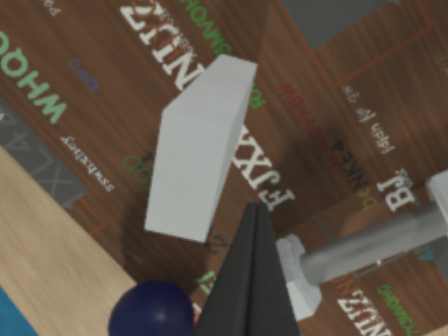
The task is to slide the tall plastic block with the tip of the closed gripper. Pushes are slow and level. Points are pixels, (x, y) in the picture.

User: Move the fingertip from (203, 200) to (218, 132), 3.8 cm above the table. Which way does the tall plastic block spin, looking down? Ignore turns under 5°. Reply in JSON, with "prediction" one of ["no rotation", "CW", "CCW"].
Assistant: {"prediction": "no rotation"}
